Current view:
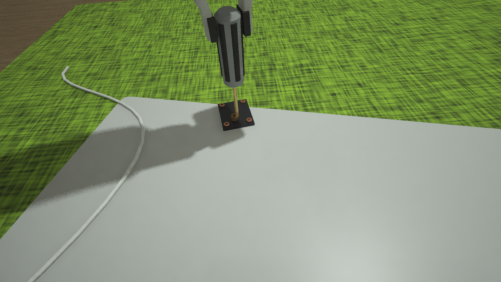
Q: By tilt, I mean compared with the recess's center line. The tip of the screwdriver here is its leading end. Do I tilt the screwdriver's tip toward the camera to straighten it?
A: Yes.
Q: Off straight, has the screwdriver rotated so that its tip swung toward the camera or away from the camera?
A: Away from the camera
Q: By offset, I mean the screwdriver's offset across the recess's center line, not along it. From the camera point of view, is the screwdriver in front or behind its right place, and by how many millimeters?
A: In front, 7 mm
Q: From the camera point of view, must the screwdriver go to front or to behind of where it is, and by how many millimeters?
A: To behind, 7 mm
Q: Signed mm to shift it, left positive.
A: 3 mm
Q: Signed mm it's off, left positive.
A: -3 mm
